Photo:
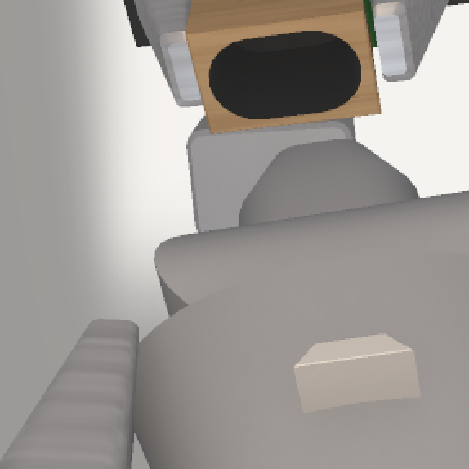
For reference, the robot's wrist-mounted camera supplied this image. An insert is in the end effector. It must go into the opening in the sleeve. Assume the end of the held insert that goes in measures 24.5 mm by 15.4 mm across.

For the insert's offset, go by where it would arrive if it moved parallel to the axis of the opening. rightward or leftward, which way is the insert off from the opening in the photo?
rightward
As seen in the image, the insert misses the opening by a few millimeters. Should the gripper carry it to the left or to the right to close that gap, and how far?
To the left, 5.4 mm
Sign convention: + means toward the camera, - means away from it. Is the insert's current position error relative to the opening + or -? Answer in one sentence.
The error is -.
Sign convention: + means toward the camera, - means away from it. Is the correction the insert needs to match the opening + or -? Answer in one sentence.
The correction is +.
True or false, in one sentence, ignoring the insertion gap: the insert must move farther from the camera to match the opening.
False, it must not move farther from the camera.
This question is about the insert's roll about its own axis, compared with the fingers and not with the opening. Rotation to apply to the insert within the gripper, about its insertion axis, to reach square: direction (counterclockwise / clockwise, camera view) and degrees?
clockwise, 14.3°
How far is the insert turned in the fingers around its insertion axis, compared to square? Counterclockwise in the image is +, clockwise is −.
14.3°
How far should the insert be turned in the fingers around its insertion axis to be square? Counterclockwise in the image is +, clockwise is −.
-14.3°
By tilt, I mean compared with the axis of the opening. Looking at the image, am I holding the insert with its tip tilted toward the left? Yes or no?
Yes
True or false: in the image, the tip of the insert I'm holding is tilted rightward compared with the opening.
False
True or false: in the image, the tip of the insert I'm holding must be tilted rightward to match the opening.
True
